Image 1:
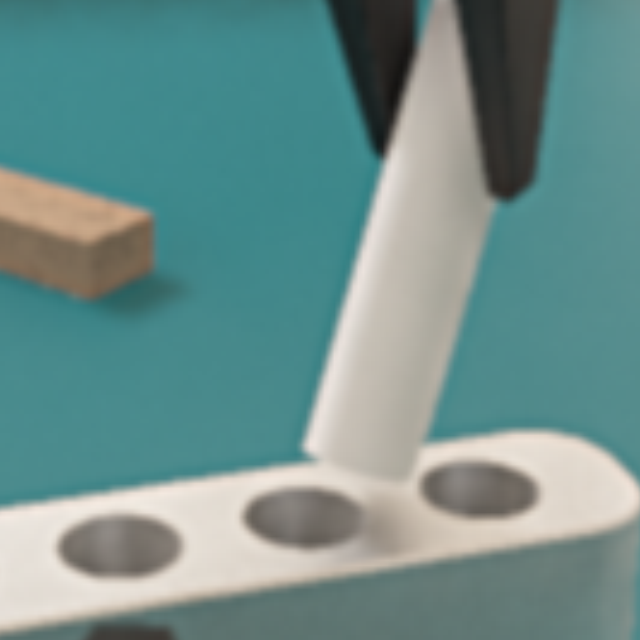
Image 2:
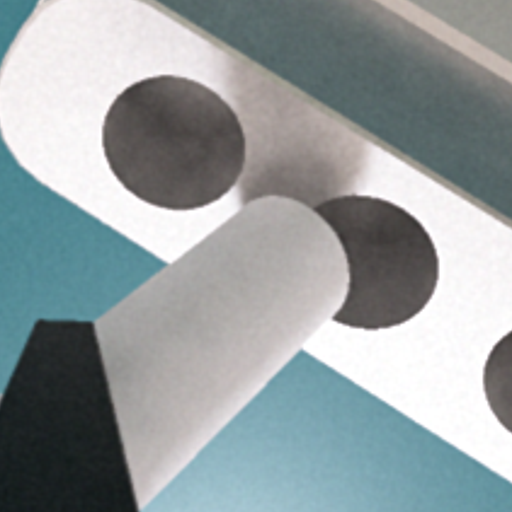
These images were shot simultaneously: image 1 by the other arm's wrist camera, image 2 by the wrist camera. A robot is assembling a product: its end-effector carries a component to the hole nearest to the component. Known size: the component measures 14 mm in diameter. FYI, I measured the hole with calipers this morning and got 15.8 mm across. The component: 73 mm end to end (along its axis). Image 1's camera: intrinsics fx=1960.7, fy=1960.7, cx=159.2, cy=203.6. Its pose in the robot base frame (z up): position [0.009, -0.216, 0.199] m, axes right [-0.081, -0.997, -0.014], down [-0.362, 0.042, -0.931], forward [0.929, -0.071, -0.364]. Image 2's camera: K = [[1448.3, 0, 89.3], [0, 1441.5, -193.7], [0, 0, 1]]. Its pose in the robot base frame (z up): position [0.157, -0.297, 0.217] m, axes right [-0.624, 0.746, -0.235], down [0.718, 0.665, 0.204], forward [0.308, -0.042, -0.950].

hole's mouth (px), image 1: (304, 516)
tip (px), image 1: (359, 461)
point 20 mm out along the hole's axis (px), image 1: (306, 372)
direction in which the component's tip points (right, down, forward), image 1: [-0.26, 0.96, 0.13]
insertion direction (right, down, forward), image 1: [0.01, 0.93, 0.36]
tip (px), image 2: (286, 261)
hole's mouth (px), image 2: (363, 263)
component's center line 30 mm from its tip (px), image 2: (131, 398)
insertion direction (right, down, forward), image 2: [0.23, -0.20, 0.95]
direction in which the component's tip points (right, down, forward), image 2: [0.56, -0.14, 0.82]
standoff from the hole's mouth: 5.7 mm
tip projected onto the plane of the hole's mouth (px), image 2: (292, 234)
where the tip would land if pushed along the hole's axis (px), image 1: (358, 501)

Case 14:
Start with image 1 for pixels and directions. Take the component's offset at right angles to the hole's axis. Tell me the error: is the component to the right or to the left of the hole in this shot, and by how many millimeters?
To the right, 6.7 millimeters

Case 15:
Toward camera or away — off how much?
4.3 mm away from the camera.

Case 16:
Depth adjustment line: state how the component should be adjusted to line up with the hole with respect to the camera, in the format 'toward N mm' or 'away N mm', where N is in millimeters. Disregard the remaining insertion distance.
toward 4.3 mm

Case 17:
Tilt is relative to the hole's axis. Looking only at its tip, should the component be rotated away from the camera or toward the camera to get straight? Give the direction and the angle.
Away from the camera, 15°

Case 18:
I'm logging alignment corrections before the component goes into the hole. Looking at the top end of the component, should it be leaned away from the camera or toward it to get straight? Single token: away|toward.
toward

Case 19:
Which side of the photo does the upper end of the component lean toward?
The right.
